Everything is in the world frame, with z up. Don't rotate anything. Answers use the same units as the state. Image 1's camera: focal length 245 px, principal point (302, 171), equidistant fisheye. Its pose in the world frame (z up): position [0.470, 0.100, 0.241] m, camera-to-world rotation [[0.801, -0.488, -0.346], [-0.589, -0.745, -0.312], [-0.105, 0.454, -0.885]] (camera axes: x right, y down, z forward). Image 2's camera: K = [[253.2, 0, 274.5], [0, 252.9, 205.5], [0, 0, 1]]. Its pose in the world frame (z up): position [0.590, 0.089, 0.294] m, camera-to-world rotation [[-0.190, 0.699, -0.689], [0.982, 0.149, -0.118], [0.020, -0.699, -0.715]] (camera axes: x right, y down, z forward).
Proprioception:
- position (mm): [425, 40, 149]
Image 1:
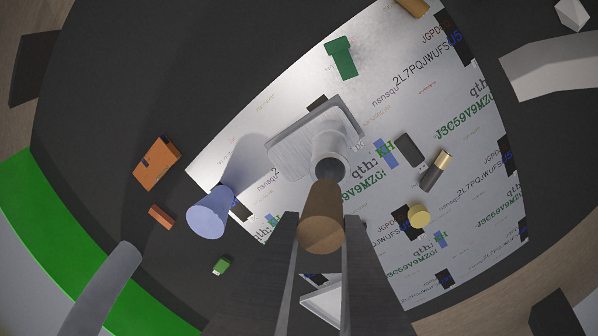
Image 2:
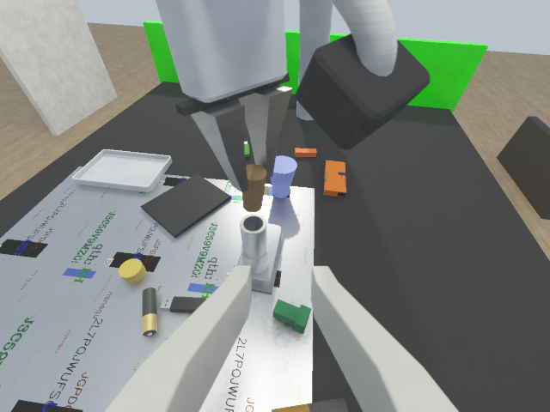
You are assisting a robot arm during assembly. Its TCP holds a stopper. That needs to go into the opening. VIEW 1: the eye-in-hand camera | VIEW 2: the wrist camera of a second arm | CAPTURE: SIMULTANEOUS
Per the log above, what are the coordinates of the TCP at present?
[425, 40, 149]
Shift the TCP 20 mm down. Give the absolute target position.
[425, 40, 129]
